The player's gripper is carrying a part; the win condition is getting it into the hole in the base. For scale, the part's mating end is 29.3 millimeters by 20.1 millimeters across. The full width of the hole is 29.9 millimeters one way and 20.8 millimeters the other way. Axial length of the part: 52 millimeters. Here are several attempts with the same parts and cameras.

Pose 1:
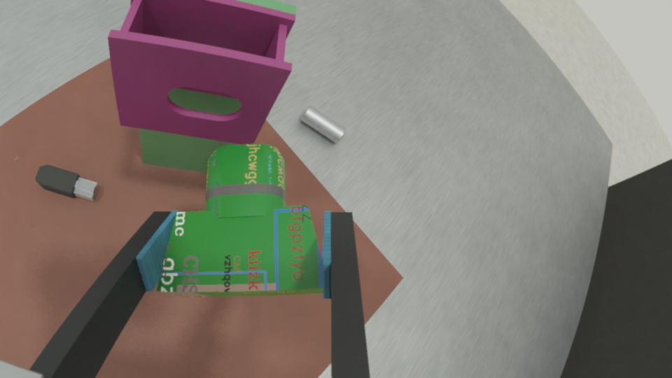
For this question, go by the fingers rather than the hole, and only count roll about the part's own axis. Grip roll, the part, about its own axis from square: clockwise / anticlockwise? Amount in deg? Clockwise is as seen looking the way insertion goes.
0°

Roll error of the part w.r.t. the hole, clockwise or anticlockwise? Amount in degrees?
24° anticlockwise

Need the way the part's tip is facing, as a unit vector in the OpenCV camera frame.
[-0.07, -0.94, 0.34]

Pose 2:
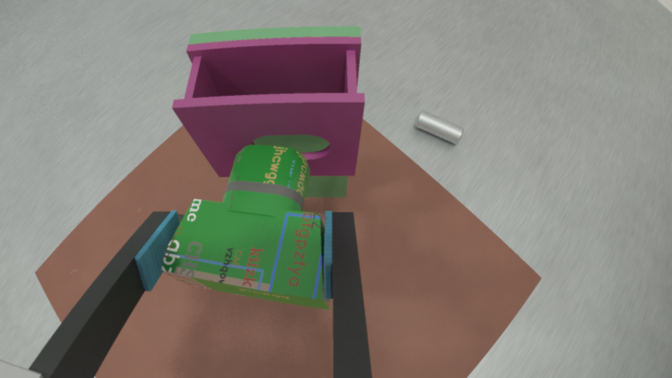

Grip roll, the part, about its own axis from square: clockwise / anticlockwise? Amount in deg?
5° anticlockwise

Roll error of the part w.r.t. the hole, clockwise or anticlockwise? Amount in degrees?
6° anticlockwise

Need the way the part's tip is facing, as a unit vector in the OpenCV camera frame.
[0.15, -0.89, 0.43]
